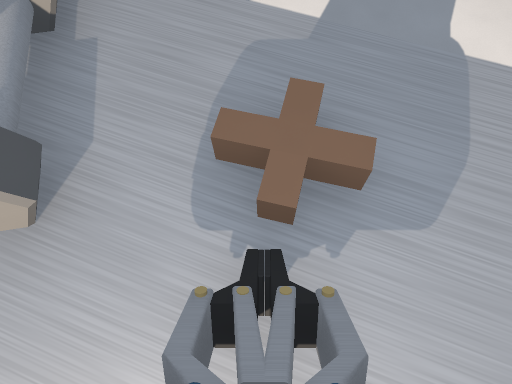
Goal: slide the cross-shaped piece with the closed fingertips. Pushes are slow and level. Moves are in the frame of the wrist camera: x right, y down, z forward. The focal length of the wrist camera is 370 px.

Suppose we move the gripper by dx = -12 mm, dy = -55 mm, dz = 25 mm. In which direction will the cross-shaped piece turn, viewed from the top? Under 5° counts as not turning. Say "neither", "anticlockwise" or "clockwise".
clockwise

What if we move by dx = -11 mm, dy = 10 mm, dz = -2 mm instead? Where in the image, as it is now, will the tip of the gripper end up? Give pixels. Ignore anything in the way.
(240, 291)

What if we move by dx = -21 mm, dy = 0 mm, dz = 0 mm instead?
(217, 268)
